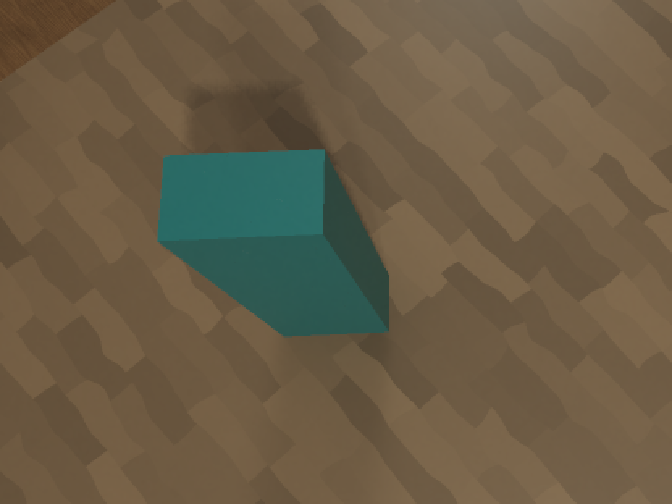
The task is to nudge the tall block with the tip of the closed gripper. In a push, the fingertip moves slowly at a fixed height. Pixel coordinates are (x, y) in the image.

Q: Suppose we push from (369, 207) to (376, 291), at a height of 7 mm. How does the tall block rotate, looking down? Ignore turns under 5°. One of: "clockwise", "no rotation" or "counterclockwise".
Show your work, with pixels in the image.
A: In the image, it goes mostly down.
The center of mass is at (300, 262). Projected to the push's height, it's at (333, 301).
The push's line passes right of the center of mass.
Pushing down, right of the center of mass, turns it clockwise.
Answer: clockwise
